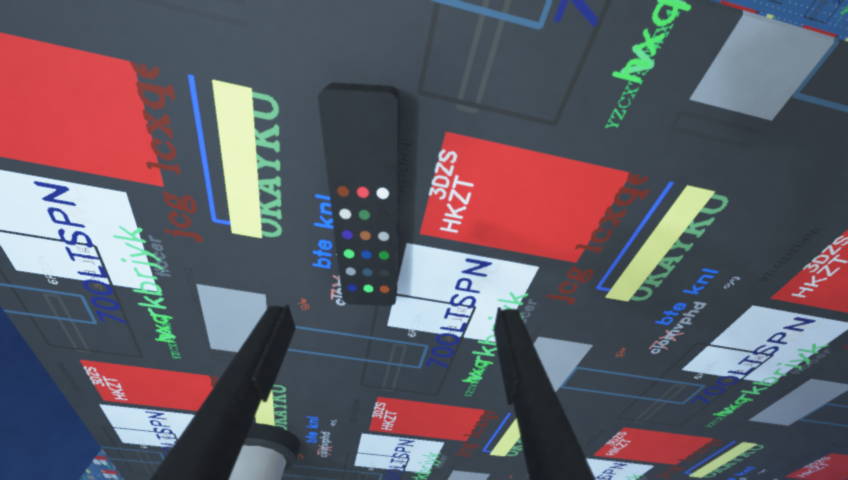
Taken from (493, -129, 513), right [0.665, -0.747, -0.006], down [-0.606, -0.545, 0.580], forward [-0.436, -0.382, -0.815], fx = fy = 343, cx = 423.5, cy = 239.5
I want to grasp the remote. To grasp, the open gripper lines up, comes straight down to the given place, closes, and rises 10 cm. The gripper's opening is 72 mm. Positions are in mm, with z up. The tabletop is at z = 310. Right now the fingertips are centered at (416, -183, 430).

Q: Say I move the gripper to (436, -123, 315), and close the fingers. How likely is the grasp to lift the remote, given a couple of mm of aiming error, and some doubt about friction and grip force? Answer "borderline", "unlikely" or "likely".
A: borderline

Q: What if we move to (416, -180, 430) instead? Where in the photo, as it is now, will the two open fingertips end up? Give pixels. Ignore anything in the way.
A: (286, 313) and (490, 315)

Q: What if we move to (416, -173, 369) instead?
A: (314, 212) and (461, 214)

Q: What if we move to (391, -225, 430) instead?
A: (351, 390) and (517, 392)
